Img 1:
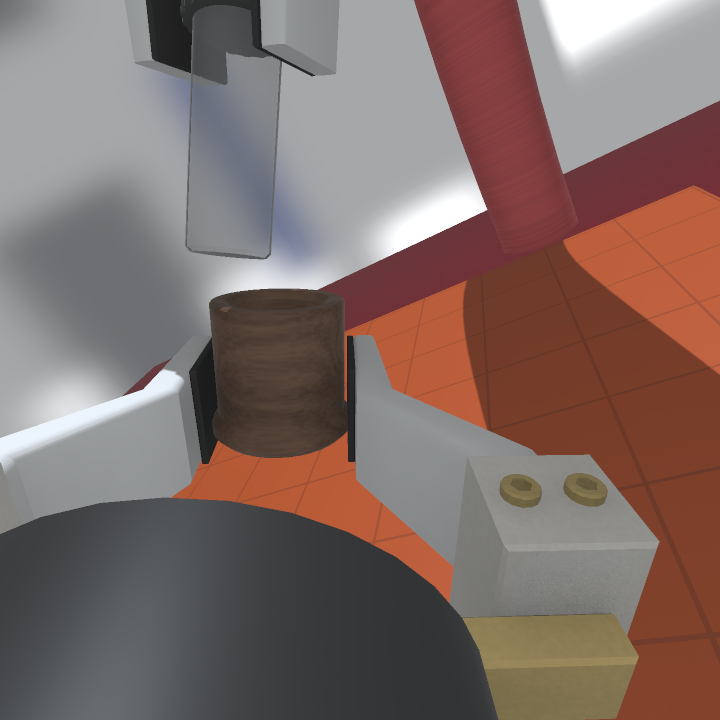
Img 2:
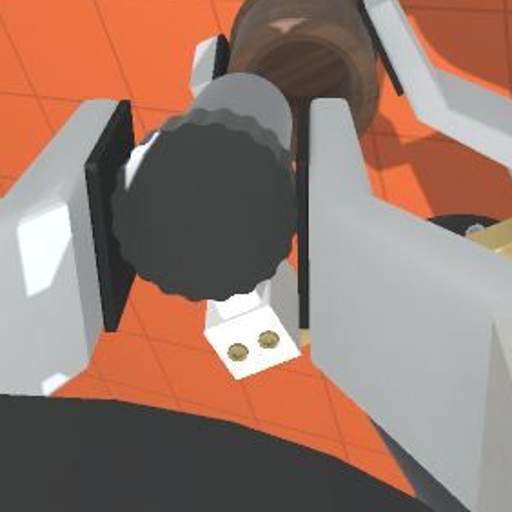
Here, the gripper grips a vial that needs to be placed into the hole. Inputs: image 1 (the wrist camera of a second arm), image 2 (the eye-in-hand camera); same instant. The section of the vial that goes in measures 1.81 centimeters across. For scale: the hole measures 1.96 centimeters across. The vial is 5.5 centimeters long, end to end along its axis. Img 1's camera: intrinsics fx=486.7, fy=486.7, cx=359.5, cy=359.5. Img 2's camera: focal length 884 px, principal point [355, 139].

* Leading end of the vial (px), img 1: [228, 255]
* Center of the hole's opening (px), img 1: [277, 299]
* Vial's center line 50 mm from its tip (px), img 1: [240, 7]
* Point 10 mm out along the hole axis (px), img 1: [275, 252]
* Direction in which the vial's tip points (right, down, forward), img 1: [-0.08, 0.99, 0.13]
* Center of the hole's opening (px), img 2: [302, 93]
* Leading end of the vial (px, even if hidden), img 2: [241, 121]
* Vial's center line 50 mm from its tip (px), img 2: [209, 203]
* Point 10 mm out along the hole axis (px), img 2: [301, 113]
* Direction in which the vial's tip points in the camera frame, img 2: [-0.05, -0.22, 0.97]
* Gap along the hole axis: 9 mm
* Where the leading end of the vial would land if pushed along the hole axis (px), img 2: [245, 103]
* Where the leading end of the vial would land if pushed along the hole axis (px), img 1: [231, 296]

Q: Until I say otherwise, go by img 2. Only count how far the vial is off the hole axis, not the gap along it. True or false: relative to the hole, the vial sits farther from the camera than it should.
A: True

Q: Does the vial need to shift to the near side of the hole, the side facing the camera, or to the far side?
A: near

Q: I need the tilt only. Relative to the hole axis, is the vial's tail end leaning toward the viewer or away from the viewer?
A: Toward

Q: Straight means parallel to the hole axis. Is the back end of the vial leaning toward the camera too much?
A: Yes

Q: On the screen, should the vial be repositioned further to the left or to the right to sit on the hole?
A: It should be repositioned further to the right.

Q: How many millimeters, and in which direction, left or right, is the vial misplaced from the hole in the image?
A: 10 mm, left

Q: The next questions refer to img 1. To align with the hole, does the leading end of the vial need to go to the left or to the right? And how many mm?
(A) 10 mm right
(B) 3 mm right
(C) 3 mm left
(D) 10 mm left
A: A

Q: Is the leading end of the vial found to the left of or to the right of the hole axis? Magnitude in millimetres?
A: Left, 10 mm
